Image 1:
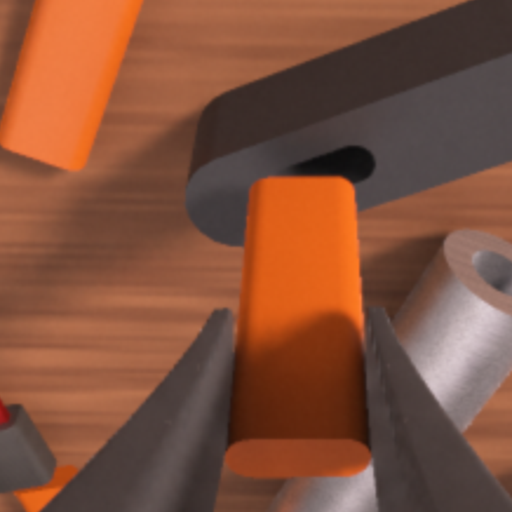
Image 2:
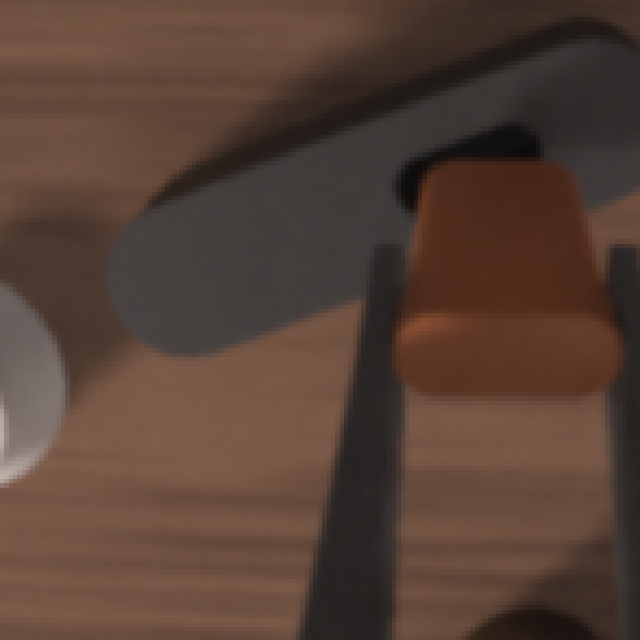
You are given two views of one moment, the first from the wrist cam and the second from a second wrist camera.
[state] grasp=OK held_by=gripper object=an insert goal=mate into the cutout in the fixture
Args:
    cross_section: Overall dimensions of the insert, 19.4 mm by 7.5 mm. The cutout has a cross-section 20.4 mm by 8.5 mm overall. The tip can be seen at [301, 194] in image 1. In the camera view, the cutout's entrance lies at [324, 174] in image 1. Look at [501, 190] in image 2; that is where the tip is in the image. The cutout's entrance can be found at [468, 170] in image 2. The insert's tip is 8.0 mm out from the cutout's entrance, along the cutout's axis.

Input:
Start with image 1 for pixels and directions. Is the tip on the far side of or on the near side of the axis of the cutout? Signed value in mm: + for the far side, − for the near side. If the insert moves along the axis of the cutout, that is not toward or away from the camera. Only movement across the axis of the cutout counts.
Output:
-0.8
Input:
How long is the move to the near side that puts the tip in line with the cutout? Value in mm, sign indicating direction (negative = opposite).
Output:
-0.8
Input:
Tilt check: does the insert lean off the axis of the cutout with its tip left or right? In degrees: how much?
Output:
0°
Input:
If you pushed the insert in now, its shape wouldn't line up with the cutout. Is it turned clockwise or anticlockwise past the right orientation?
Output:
It's turned clockwise past it.
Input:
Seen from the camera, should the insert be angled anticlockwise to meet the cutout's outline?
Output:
Yes
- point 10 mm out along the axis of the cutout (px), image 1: [324, 204]
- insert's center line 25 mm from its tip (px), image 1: [300, 280]
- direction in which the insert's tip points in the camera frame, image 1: [0.01, -0.58, 0.82]
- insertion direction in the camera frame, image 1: [0.01, -0.58, 0.82]
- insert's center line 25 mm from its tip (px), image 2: [503, 242]
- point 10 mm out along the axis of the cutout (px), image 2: [467, 187]
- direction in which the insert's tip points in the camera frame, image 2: [0.00, -0.24, 0.97]
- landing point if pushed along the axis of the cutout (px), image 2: [500, 176]
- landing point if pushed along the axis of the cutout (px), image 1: [302, 171]
